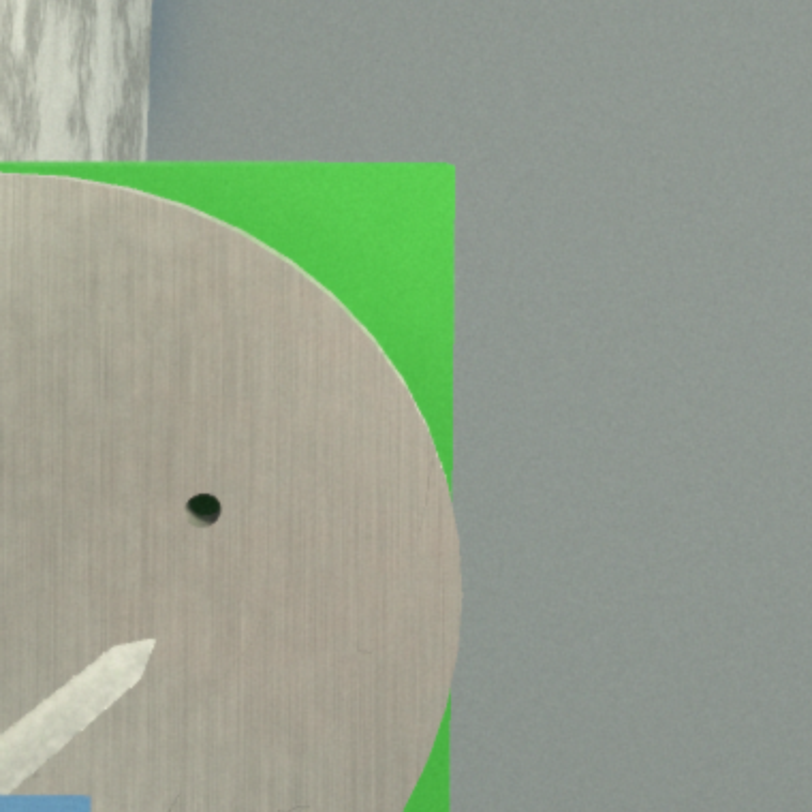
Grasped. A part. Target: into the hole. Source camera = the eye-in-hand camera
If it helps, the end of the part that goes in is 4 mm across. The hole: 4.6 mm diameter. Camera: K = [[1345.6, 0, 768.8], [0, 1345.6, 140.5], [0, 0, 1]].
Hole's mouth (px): [202, 510]
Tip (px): [152, 641]
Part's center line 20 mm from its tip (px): [39, 734]
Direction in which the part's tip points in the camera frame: [0.00, -0.01, 1.00]
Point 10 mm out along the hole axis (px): [194, 532]
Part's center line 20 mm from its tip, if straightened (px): [119, 729]
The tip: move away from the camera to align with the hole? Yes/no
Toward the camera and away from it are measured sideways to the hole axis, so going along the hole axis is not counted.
Yes
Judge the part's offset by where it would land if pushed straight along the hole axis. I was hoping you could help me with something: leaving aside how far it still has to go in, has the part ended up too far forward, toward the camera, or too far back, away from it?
forward
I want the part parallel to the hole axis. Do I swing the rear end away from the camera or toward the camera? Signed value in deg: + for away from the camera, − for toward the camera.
-6
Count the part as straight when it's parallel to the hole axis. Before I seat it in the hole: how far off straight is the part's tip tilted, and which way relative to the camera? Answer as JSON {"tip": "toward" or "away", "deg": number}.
{"tip": "toward", "deg": 6}
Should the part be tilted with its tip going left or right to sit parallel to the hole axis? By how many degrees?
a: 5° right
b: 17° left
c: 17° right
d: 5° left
b
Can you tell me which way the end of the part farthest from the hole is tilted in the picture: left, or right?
Left
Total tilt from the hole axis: 18°
